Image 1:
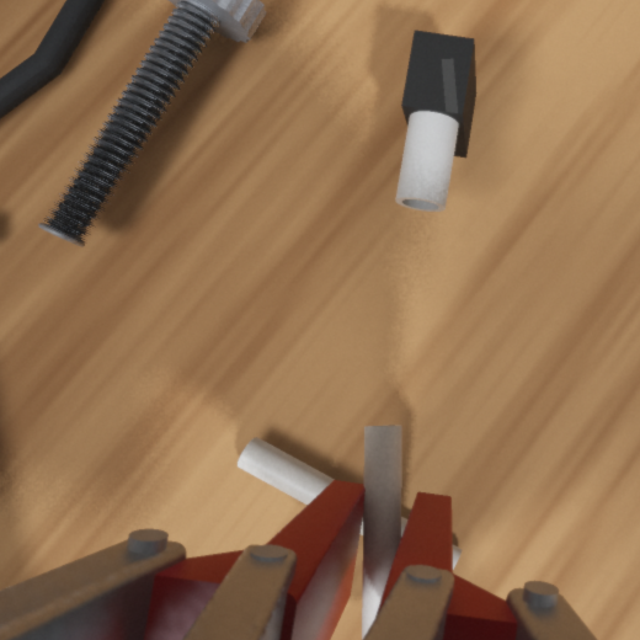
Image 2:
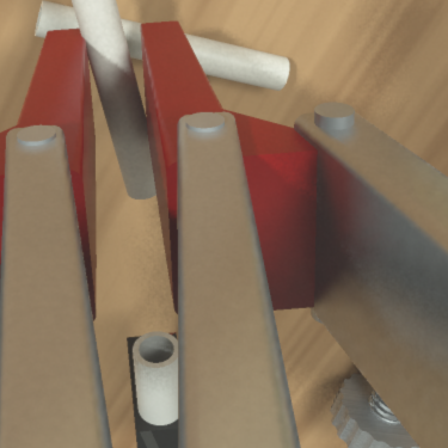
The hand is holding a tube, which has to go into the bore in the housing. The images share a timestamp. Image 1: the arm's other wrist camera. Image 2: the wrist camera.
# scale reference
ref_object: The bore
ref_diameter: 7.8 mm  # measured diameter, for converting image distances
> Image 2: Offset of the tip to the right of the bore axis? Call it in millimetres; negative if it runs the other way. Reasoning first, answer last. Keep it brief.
Tip at (145, 187), bore at (156, 349)
Gap along the axis ≈ 45.3 mm
Pushed straight in, it lands at (157, 355)
Its miss has a component of 0.3 px right
Scale that way ≈ 4.58 px/mm
Offset = 0.3 / 4.58 = 0.1 mm
So: 0.1
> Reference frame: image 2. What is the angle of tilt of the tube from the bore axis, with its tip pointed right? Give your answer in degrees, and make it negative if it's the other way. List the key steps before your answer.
Tip at (145, 187)
30 mm back along its center line: (107, 51)
If it were straight, that would be at (134, 46)
The difference has a component of 27.3 px left
At about 5.82 px/mm, that's 27.3 / 5.82 = 4.7 mm
Its back end leans asin(4.7 / 30) = 9° that way, so its tip points right
So: 9
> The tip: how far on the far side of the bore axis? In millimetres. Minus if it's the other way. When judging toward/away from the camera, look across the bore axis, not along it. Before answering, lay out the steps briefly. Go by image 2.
Image 2: tip at (145, 187), bore at (156, 349)
Image 1: tip at (383, 425), bore at (420, 204)
Let g be the gap along the axis, d the offset away from image 2's camera, and s the offset to the right in image 2
s ≈ 0.1 mm
In image 2 it looks 29.4 mm out along the axis: 0.68 g + 0.73 d = 29.4
In image 1 it looks 43.5 mm out along the axis: 0.97 g + 0.24 d + 0.02 s = 43.5
Solving: g = 45.3 mm, d = -1.9 mm
So: -1.9
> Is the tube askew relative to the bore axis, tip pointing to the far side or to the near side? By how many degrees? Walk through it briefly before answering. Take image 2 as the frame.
If it were straight, the tube would be seen about 54° from end-on
It's seen about 53° from end-on
Its back end leans 54 - 53 = 1° to the near side, so its tip points to the far side
So: far side, 1°
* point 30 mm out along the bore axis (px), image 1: (397, 348)
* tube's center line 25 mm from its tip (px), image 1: (382, 561)
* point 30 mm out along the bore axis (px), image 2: (148, 243)
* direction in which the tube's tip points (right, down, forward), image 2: [0.23, 0.84, 0.50]
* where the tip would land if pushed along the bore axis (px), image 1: (419, 202)
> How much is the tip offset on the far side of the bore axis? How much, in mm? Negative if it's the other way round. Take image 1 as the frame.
-1.9
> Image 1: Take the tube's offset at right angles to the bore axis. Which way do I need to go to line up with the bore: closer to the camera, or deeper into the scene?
Deeper into the scene.
